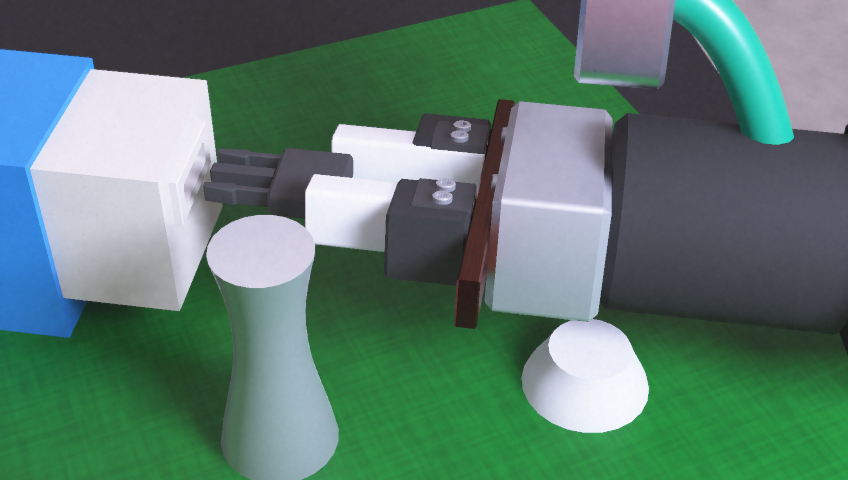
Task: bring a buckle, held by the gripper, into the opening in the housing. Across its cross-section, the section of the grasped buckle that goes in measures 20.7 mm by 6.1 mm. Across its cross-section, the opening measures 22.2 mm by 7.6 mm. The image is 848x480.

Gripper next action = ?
It's lined up and straight, so push it straight in.
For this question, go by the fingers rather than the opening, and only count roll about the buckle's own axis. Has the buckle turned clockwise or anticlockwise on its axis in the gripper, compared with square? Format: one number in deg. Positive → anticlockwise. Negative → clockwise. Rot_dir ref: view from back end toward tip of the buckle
13.5
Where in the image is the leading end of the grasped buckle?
[212, 174]
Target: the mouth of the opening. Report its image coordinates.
[195, 172]
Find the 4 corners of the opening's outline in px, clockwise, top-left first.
[203, 140], [206, 159], [186, 204], [183, 185]
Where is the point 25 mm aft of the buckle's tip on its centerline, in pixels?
[291, 182]
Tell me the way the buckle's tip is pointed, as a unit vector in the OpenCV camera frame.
[-0.99, -0.10, 0.08]
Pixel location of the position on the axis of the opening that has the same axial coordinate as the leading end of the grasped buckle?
[212, 174]
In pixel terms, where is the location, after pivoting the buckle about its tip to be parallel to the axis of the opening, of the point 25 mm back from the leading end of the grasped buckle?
[291, 182]
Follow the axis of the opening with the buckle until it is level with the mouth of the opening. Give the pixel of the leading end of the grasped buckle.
[195, 172]
